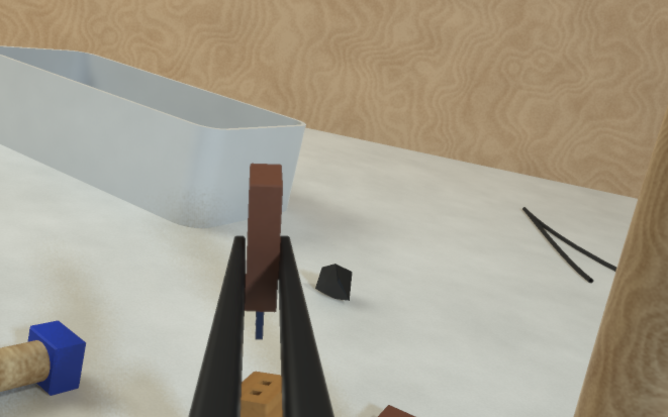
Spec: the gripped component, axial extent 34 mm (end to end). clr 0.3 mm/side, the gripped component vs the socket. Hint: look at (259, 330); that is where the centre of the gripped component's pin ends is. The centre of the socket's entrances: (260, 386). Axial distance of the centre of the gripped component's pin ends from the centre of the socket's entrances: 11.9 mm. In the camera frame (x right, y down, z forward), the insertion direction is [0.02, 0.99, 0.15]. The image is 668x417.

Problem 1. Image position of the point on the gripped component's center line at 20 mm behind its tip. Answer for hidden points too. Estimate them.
(263, 240)

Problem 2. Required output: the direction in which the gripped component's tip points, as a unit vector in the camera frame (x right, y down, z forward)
[-0.04, 0.93, 0.37]

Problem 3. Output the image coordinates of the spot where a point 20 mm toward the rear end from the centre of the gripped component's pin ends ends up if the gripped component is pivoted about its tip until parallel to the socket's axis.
(257, 232)

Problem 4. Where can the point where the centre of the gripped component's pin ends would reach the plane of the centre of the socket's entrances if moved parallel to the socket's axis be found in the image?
(260, 386)

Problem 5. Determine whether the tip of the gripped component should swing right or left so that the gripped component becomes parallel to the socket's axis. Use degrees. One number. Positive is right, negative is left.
3.2

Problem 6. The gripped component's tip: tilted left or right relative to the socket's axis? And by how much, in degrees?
3.2° left

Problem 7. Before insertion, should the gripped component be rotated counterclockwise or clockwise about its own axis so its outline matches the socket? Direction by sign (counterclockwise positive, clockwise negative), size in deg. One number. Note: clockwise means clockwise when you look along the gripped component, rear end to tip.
-23.6

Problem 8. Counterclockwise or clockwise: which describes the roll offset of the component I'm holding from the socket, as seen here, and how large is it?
Counterclockwise, 23.6°.

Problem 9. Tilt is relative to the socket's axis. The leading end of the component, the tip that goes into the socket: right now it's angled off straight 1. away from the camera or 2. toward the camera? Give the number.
1

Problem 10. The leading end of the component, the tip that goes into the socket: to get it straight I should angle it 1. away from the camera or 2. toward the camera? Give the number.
2
